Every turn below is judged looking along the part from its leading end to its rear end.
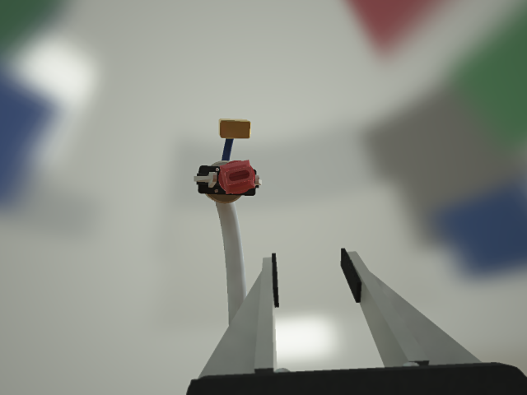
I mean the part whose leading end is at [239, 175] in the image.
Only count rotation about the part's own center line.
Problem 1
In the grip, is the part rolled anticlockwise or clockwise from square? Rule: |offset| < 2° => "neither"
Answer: Anticlockwise
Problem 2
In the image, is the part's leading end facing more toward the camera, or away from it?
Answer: Toward
